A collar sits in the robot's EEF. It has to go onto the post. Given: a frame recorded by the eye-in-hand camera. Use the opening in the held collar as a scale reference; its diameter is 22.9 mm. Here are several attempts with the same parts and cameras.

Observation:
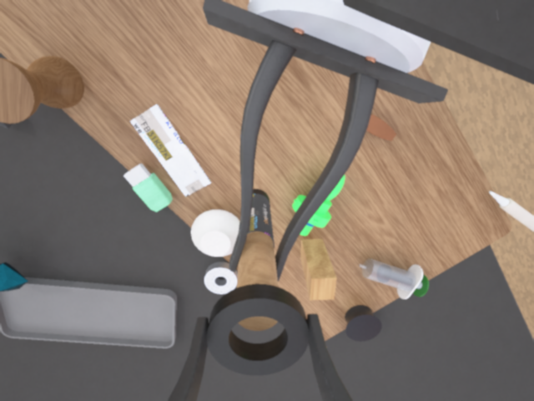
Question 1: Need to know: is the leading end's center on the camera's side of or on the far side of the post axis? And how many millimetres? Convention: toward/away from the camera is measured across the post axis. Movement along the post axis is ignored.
0.0 mm
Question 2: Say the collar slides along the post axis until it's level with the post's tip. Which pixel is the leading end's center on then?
(257, 313)
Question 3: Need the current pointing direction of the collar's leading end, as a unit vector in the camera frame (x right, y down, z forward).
[-0.04, -0.39, 0.92]

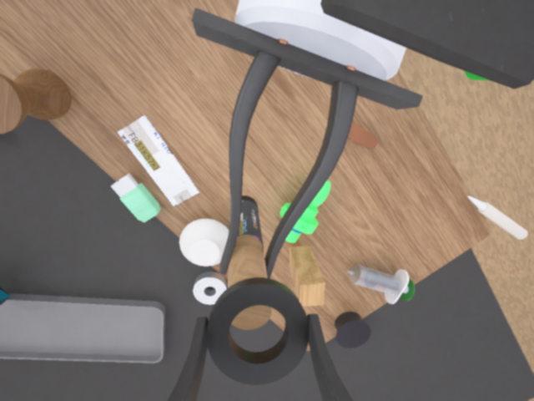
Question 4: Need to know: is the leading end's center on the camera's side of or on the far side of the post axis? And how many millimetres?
0.5 mm to the camera's side
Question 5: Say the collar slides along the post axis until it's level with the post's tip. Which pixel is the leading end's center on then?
(256, 310)
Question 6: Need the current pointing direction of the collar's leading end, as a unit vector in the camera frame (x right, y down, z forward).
[-0.09, -0.05, 0.99]

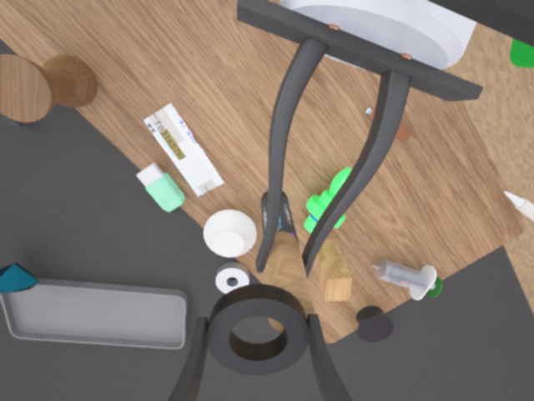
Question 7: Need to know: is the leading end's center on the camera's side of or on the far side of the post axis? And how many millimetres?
0.1 mm to the far side
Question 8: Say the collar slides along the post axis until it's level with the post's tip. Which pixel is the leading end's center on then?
(257, 318)
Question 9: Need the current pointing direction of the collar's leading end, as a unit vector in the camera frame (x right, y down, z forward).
[-0.04, -0.39, 0.92]

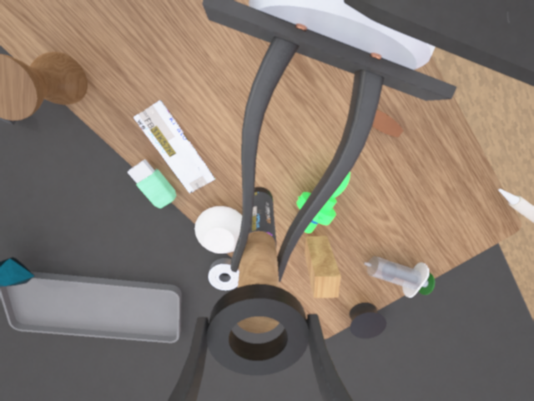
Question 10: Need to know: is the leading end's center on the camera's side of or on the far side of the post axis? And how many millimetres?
0.1 mm to the far side
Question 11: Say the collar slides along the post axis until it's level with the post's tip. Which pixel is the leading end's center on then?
(258, 316)
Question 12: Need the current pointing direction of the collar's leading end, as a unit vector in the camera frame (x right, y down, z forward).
[-0.04, -0.39, 0.92]

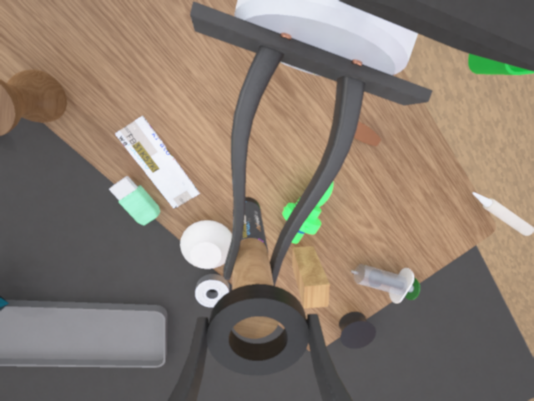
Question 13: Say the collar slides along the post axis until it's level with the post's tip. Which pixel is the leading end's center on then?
(257, 319)
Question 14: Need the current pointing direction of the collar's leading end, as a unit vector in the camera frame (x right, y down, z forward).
[-0.04, -0.39, 0.92]
